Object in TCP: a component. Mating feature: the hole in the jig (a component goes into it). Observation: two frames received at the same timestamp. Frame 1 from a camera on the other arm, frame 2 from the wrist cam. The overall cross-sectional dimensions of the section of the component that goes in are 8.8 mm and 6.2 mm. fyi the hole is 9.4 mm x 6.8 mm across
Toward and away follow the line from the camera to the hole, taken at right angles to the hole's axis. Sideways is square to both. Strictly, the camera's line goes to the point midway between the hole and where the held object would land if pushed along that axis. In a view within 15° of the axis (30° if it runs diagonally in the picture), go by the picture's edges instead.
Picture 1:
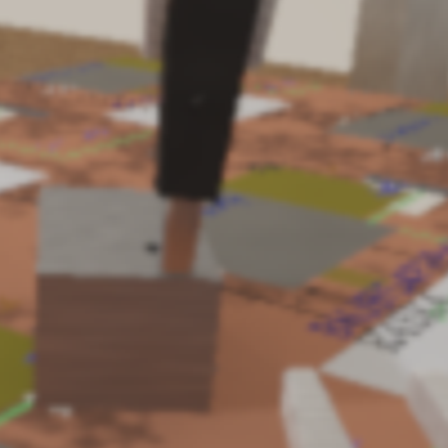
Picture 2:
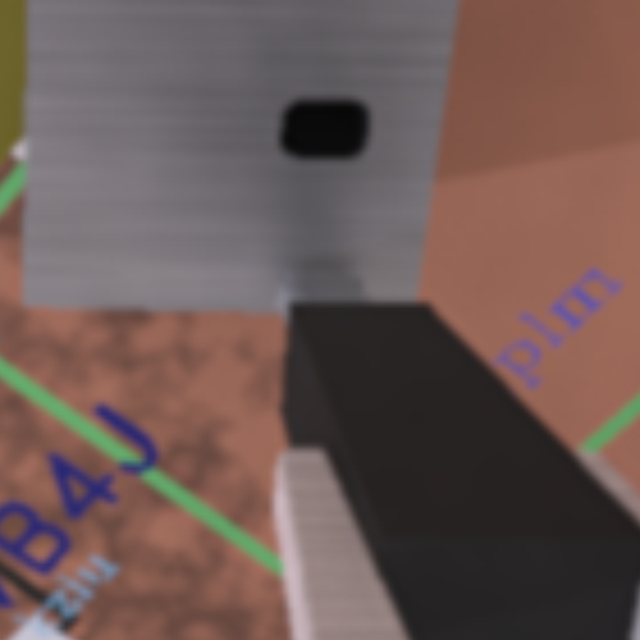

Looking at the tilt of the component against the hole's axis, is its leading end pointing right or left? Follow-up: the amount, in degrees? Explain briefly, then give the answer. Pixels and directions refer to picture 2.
Leading end at [317, 292]
50 mm back along its center line: [436, 512]
If it were straight, that would be at [396, 545]
The difference has a component of 48.3 px right
At about 12.26 px/mm, that's 48.3 / 12.26 = 3.9 mm
Its tail end leans asin(3.9 / 50) = 4° that way, so its leading end points left
Answer: left, 4°

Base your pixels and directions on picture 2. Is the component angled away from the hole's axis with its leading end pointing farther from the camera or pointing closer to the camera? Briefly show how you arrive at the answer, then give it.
If it were straight, the component would be seen about 27° from end-on
It's seen about 25° from end-on
Its tail end leans 27 - 25 = 2° closer to the camera, so its leading end points farther from the camera
Answer: farther

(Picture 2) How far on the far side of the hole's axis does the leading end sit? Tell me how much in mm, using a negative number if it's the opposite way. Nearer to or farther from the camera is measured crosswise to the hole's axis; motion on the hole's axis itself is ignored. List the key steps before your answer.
Picture 2: leading end at [317, 292], hole at [325, 129]
Picture 1: leading end at [174, 270], hole at [163, 248]
Let g be the gap along the axis, d the offset away from picture 2's camera, and s the offset to the right in picture 2
s ≈ -6.4 mm
In picture 2 it looks 16.2 mm out along the axis: 0.37 g + 0.93 d + 0.04 s = 16.2
In picture 1 it looks -4.9 mm out along the axis: 0.95 g - 0.27 d + 0.15 s = -4.9
Solving: g = 0.8 mm, d = 17.4 mm
Answer: 17.4

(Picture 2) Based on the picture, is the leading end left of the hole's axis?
yes

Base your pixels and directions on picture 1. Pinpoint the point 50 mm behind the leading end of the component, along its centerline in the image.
[203, 54]

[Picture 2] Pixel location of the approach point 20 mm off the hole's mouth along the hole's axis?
[353, 201]

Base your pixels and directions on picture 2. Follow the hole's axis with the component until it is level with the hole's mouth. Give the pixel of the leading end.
[316, 288]

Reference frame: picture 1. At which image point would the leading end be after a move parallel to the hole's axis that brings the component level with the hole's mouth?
[174, 273]

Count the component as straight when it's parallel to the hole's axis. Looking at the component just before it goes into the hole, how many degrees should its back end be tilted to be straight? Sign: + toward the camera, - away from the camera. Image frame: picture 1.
+4°

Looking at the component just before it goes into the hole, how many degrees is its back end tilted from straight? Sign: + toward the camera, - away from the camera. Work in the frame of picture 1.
-4°
